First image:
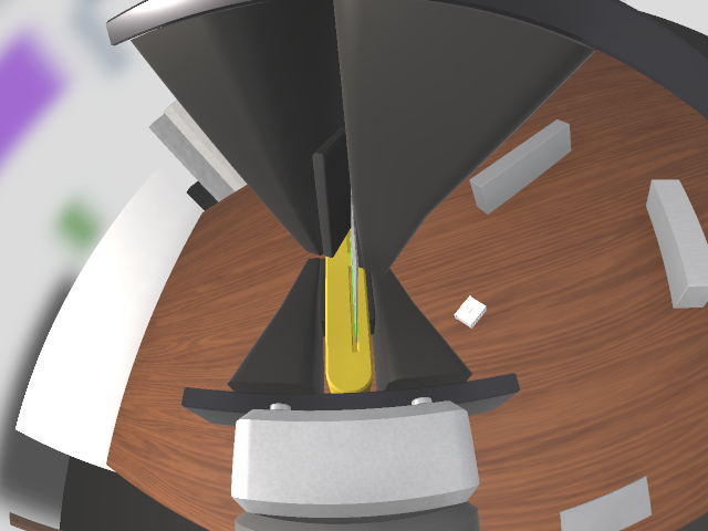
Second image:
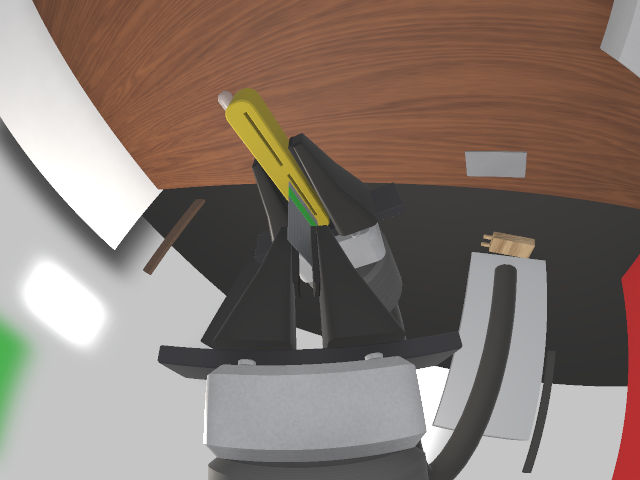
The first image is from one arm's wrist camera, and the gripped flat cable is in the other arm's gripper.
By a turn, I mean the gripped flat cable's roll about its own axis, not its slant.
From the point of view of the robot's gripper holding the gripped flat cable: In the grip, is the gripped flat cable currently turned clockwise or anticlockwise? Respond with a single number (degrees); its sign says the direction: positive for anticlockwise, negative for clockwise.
26
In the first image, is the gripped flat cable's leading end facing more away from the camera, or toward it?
away
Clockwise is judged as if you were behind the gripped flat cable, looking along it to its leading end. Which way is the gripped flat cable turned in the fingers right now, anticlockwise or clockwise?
anticlockwise
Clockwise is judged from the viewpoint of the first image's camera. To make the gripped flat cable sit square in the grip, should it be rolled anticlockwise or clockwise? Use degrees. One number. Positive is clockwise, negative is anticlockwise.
26
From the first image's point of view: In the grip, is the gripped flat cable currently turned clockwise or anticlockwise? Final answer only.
anticlockwise
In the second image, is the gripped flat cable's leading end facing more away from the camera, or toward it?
away
